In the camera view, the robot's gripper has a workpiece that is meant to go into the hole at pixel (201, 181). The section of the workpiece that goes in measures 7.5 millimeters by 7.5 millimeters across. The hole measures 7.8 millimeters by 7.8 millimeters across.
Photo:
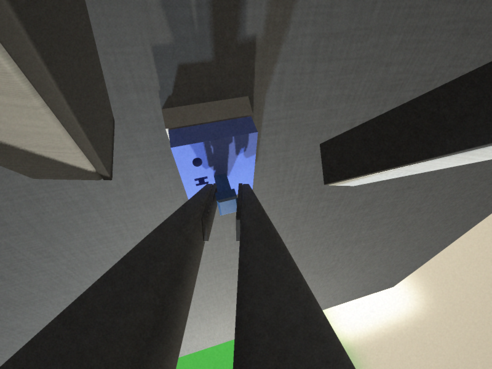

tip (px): (220, 179)
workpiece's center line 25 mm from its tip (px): (228, 205)
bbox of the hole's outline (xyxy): [194, 176, 208, 185]
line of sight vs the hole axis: 55°
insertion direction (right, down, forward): [-0.27, -0.80, 0.53]
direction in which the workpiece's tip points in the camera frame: [-0.24, -0.56, 0.80]
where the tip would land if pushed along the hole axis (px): (220, 177)

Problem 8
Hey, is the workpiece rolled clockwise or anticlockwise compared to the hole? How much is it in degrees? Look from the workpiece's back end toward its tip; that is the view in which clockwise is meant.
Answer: Unclear from this view: somewhere between 4° clockwise and 28° anticlockwise. I'd look again from closer, or from another side.

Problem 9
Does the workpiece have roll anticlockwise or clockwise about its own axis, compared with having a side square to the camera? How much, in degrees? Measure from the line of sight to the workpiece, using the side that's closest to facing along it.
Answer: Unclear from this view: somewhere between 26° clockwise and 7° anticlockwise. A closer look or another angle would help.

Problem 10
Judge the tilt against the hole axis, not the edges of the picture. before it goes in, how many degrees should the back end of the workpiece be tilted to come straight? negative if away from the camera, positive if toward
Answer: -21°

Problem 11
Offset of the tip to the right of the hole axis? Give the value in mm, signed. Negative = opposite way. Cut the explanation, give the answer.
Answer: 11.5
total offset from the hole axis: 11.5 mm
